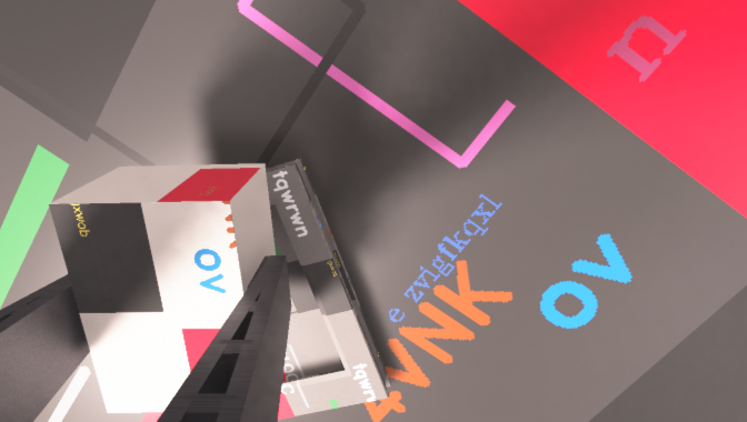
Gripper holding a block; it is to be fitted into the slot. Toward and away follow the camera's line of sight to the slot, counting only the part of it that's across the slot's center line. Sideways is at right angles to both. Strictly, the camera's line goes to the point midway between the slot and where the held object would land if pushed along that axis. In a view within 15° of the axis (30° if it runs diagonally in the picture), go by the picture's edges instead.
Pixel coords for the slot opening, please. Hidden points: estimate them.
(248, 308)

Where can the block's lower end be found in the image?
(208, 259)

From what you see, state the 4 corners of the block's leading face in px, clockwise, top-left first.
(120, 166), (264, 163), (286, 340), (159, 341)

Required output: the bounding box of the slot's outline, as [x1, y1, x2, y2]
[147, 205, 345, 396]

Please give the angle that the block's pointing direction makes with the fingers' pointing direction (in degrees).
0.0°

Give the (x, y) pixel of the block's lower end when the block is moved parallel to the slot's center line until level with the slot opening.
(227, 240)

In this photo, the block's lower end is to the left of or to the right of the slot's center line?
Left

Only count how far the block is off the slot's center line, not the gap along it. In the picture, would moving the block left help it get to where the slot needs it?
No

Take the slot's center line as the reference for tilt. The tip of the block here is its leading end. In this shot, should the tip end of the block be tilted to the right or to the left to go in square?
It should be tilted to the right.

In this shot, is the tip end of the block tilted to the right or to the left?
It's tilted to the left.

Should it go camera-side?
No.

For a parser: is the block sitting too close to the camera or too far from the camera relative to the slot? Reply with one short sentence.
It is too close to the camera.

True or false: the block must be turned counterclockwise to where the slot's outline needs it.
True

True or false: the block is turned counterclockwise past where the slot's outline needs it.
False
